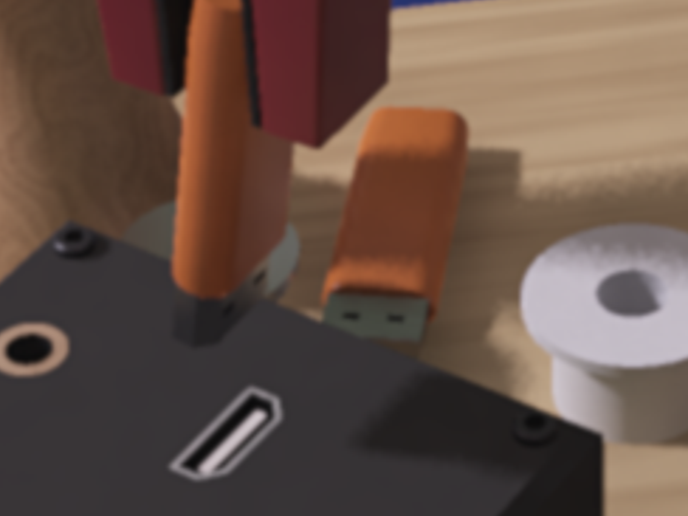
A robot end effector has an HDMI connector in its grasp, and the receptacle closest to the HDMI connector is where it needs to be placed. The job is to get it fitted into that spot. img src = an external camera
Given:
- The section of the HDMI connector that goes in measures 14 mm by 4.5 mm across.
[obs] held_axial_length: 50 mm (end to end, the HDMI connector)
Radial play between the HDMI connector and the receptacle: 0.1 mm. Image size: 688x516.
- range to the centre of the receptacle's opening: 40.1 cm
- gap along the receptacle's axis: 13 mm
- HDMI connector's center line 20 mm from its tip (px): [236, 181]
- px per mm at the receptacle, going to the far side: 6.0
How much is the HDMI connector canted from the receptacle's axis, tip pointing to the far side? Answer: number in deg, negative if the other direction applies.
7
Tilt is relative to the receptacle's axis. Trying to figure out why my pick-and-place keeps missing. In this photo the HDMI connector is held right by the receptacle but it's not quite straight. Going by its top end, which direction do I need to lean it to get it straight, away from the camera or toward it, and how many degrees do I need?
Away from the camera, 7°
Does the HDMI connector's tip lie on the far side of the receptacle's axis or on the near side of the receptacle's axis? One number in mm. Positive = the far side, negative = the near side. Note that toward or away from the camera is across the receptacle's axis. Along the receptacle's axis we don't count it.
6
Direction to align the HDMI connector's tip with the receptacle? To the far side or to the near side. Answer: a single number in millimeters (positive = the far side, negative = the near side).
-6
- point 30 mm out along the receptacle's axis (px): [211, 226]
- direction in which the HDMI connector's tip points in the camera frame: [-0.07, 0.73, 0.68]
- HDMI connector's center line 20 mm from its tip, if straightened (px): [211, 168]
